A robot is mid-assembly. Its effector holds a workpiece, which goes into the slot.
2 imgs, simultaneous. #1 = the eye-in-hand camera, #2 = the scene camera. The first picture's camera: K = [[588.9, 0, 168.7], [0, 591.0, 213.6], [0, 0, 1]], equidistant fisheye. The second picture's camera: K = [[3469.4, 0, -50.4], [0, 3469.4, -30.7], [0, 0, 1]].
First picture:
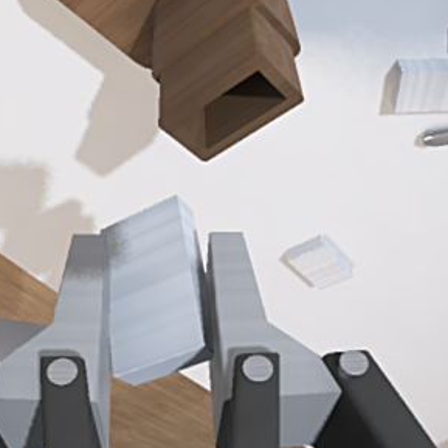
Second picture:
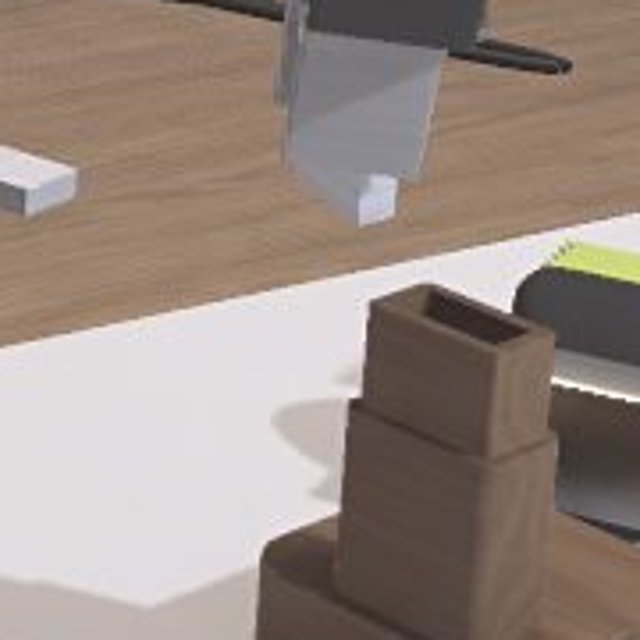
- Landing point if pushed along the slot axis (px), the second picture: (338, 272)
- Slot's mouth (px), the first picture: (230, 112)
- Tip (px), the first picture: (145, 219)
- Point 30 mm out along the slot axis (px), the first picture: (240, 231)
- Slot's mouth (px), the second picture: (461, 317)
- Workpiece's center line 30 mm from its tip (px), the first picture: (164, 351)
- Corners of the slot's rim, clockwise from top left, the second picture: (390, 303), (430, 289), (533, 331), (494, 345)
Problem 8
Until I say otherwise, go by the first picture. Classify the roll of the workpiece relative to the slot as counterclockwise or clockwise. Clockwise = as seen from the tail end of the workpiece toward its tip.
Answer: Clockwise
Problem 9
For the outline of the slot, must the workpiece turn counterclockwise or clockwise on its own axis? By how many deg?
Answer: Counterclockwise, 13 degrees
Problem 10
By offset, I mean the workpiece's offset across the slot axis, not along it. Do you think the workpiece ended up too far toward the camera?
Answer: No
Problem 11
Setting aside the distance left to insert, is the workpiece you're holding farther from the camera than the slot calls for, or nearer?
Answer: Farther
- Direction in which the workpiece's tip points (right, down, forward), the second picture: [0.01, 0.91, 0.42]
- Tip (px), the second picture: (344, 197)
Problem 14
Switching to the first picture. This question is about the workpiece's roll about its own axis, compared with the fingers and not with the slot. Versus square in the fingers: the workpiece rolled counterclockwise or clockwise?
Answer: Counterclockwise
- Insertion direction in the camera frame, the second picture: [-0.04, 0.96, 0.29]
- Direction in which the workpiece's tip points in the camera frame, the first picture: [-0.14, -0.79, 0.59]
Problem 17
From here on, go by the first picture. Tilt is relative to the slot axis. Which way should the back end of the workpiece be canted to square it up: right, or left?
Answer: It should be canted left.
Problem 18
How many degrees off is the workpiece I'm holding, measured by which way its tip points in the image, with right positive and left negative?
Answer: -8°
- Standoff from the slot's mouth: 12.9 mm
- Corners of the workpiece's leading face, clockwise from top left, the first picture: (99, 228), (176, 192), (192, 209), (117, 243)
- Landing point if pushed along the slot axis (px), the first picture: (148, 173)
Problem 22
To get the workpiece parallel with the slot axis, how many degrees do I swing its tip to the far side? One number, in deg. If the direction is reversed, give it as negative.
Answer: +3
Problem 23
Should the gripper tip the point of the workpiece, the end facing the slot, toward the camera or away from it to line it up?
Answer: Away from it
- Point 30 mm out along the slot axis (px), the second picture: (477, 138)
